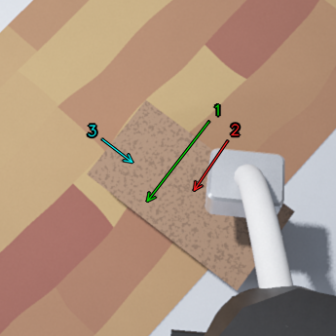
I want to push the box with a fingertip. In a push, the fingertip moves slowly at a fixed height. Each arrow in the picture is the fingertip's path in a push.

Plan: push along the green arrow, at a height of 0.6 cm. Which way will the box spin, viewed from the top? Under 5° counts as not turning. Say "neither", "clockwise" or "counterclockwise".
counterclockwise
